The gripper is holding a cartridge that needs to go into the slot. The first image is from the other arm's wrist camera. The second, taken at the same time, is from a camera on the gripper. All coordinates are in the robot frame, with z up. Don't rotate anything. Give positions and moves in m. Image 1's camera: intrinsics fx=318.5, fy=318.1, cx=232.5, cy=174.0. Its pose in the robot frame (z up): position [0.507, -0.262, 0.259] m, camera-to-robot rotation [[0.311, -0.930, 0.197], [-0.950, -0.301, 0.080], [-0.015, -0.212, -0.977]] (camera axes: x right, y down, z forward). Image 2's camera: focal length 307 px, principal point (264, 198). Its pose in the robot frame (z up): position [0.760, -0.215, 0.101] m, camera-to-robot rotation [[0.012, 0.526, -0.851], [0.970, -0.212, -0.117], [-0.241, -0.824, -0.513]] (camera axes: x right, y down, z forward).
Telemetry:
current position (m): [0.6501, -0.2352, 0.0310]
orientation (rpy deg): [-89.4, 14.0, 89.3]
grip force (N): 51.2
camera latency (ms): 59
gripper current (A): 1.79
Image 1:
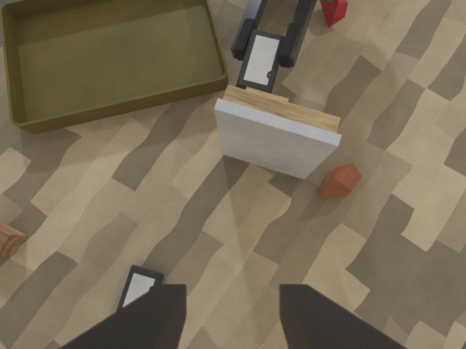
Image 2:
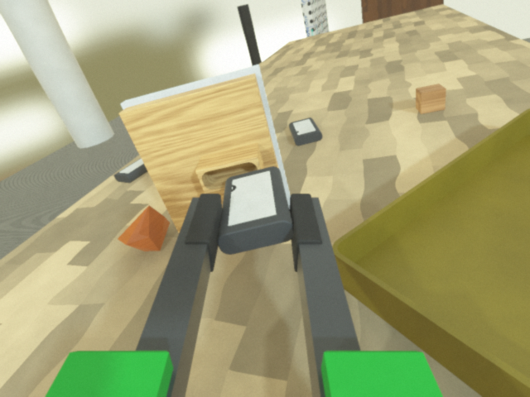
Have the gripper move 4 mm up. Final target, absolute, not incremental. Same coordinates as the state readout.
[0.6501, -0.2352, 0.0350]
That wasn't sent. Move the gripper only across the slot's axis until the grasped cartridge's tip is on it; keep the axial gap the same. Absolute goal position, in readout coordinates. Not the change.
[0.6501, -0.2468, 0.0345]
